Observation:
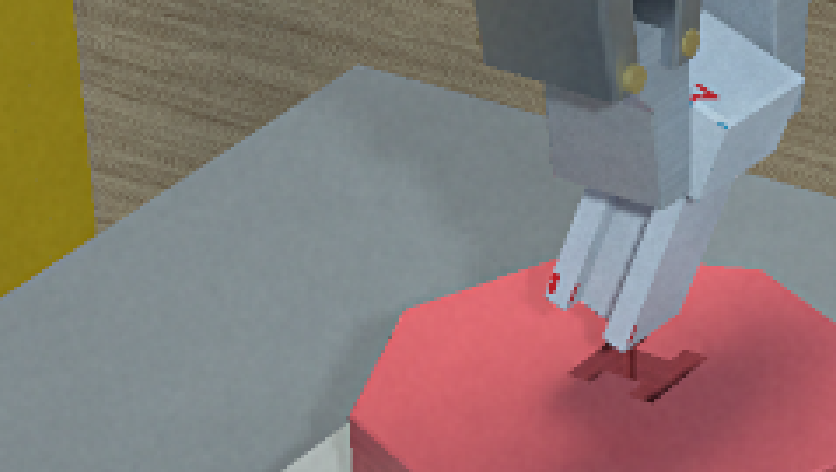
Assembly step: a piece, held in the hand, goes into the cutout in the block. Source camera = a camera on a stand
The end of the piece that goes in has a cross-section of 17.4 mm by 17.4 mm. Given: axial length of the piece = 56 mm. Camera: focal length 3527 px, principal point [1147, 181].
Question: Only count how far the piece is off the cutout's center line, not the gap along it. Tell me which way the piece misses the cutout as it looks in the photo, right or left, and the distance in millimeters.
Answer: Left, 4.6 millimeters
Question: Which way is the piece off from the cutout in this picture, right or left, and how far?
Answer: Left, 4.6 mm
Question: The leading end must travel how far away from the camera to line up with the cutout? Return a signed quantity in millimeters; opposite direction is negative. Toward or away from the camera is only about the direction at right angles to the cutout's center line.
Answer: 3.4
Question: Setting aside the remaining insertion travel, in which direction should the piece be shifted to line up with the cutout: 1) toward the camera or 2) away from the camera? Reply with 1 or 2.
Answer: 2
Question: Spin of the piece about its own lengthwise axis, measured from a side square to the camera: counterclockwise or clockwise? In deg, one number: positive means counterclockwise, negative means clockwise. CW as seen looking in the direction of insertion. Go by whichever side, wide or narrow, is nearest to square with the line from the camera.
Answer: -22
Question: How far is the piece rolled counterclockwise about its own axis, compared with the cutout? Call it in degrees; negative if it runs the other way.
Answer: 0
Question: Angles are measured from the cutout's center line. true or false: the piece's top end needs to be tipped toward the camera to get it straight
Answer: false
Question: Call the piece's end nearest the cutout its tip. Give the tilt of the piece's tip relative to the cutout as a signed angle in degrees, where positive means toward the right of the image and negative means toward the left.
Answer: -18°
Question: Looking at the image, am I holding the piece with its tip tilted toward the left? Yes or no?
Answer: Yes
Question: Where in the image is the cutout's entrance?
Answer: [637, 365]
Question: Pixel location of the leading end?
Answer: [610, 309]
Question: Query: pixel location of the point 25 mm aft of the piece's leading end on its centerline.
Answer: [653, 200]
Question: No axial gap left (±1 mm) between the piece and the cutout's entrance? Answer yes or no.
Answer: no
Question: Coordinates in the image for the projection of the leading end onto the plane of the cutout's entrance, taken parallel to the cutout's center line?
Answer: [611, 376]
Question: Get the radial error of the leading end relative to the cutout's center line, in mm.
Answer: 5.7
